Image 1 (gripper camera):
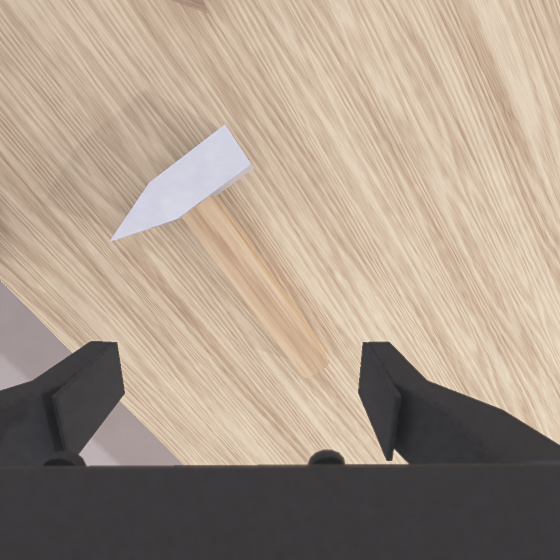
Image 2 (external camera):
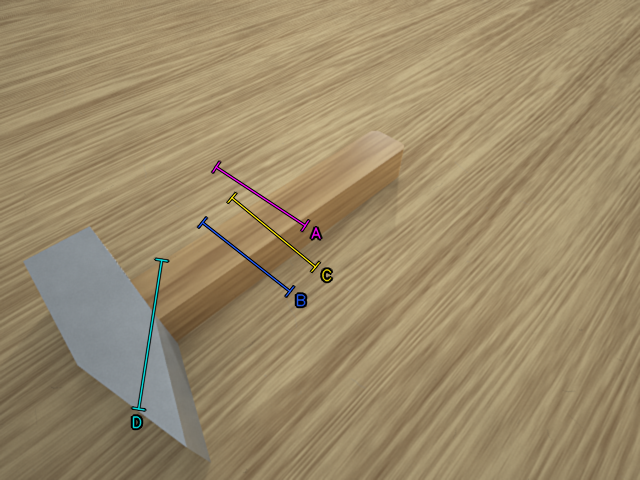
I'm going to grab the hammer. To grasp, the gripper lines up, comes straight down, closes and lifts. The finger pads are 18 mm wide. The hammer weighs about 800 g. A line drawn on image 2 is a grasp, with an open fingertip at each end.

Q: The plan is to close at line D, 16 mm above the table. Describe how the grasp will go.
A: A finger hits the hammer on the way in.
